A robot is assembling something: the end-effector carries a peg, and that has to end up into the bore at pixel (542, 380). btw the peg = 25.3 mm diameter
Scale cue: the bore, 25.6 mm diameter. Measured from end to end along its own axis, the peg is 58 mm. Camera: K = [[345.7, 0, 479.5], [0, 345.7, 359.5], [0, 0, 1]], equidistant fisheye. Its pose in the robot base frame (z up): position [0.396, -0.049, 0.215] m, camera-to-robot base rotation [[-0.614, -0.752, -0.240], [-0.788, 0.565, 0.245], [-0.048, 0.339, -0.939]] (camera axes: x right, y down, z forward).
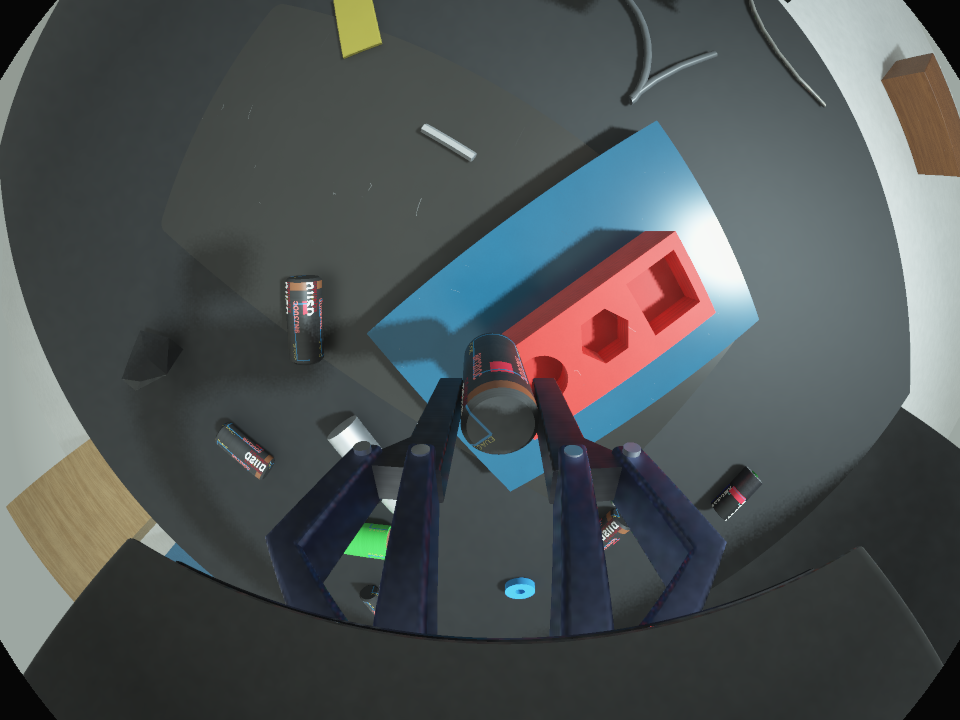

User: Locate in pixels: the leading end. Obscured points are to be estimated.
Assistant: [491, 357]
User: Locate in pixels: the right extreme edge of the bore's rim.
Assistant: [568, 376]
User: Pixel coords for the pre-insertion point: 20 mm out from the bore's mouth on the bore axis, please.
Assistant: [547, 398]
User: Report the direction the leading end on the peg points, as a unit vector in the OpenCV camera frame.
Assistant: [-0.02, -0.38, 0.93]
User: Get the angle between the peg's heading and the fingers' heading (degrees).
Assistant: 4.6
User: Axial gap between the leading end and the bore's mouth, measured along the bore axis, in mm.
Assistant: 2.9 mm
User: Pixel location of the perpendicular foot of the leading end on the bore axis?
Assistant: [543, 383]
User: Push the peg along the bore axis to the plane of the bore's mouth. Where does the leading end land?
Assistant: [491, 355]
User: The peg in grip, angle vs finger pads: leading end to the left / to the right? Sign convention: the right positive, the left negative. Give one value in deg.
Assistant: -3.9
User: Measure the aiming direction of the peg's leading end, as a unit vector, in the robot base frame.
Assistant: [0.07, 0.03, -1.00]
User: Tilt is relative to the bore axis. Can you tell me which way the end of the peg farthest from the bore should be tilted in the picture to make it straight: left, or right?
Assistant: Left
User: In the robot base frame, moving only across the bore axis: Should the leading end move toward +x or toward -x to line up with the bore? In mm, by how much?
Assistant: 25.1 mm -x
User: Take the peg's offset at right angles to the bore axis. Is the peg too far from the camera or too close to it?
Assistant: Too close to the camera, by 16.6 mm.
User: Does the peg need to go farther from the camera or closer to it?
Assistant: Farther from the camera, by 16.6 mm.
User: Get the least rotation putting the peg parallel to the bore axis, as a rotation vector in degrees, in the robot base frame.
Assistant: [-2, 4, 0]
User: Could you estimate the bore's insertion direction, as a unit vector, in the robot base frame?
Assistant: [0.00, 0.00, -1.00]
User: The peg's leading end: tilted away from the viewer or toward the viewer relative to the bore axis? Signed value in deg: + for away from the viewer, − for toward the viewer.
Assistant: -3.0
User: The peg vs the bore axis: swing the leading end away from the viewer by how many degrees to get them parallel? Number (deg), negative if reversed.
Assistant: 3.0
